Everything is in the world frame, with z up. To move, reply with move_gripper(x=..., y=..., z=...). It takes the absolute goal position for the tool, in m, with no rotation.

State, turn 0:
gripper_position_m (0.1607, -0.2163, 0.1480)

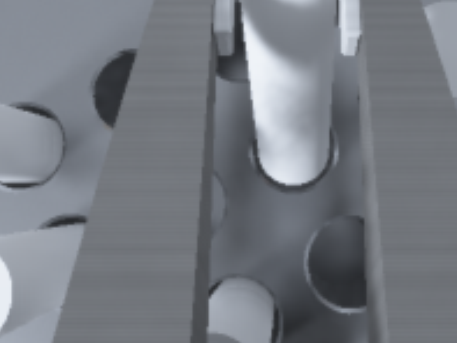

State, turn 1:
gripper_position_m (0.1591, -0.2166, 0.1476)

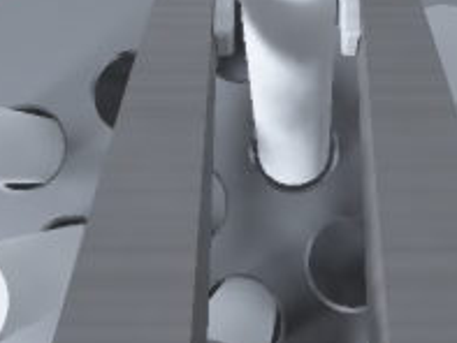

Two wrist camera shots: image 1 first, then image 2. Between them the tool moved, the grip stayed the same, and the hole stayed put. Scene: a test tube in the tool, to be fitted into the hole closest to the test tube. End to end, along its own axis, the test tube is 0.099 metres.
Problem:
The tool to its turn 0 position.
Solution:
move_gripper(x=0.1607, y=-0.2163, z=0.1480)
